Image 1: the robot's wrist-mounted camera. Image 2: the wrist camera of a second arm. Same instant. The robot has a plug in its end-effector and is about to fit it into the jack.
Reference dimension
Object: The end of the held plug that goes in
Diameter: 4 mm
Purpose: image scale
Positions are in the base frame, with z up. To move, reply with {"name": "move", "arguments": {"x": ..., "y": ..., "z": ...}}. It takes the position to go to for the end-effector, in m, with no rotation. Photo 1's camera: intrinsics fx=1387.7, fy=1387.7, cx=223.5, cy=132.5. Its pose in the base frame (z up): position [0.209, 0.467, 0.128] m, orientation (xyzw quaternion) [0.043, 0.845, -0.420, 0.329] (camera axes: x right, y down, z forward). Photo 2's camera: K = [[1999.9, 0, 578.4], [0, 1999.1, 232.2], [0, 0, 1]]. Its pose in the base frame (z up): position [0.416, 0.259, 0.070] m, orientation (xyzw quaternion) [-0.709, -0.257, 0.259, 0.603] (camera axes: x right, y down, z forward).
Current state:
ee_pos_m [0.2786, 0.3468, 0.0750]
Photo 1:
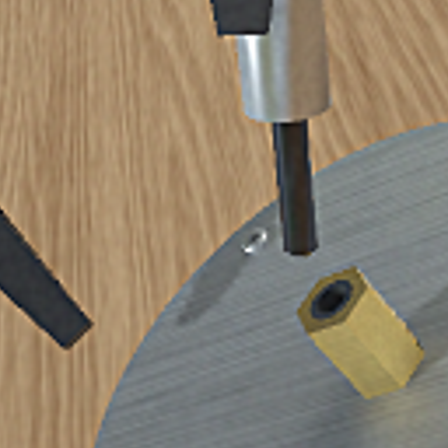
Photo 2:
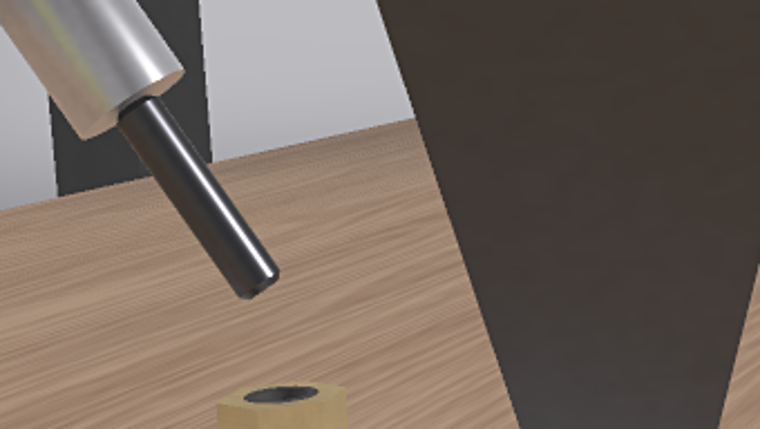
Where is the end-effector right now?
[0.2786, 0.3468, 0.0750]
